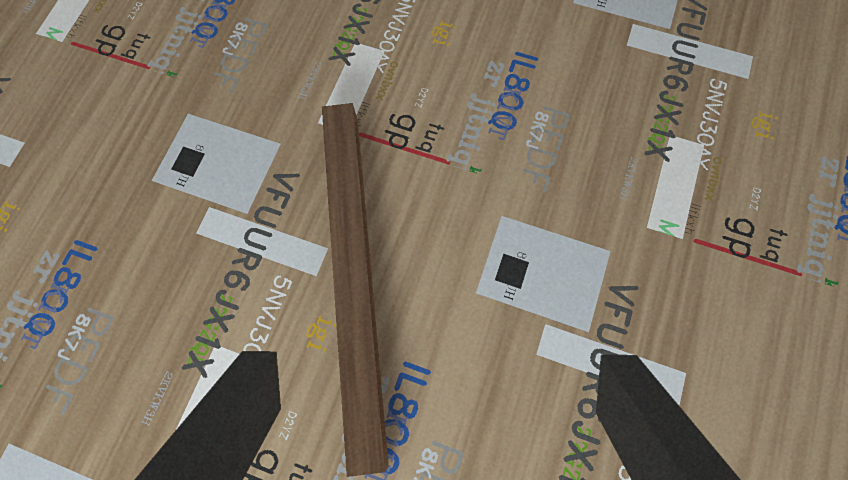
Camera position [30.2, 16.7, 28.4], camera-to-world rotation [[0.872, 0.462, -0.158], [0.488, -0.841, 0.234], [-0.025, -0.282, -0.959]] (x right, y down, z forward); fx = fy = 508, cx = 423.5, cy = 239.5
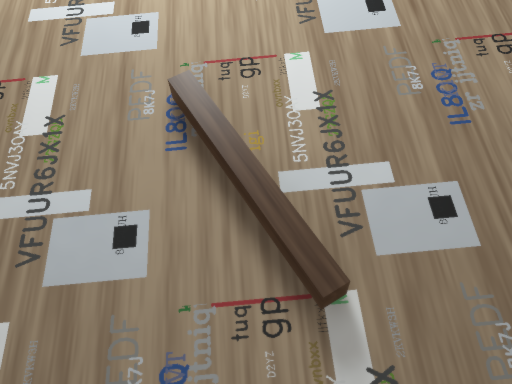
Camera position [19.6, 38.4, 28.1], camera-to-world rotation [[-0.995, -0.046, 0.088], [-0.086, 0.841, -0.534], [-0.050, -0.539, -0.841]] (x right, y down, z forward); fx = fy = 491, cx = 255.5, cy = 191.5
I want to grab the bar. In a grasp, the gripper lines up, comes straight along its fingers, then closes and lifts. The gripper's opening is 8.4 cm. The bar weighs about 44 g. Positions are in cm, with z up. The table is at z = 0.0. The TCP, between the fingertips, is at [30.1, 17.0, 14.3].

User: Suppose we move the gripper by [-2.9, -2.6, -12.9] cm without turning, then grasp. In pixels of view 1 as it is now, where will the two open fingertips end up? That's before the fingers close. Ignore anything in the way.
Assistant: [280, 400] and [445, 402]

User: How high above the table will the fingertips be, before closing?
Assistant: 1.4 cm

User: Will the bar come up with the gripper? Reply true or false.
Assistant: true

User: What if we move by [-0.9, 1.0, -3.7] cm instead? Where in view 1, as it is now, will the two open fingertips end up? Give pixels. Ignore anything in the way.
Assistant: [306, 339] and [549, 341]

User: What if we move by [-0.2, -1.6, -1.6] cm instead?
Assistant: [261, 423] and [550, 427]

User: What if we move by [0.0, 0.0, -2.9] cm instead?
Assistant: [306, 378] and [567, 381]

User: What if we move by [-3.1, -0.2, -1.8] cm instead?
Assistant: [214, 333] and [484, 335]

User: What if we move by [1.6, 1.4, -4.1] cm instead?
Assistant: [375, 366] and [619, 368]

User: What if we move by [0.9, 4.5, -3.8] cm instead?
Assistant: [402, 277] and [639, 278]
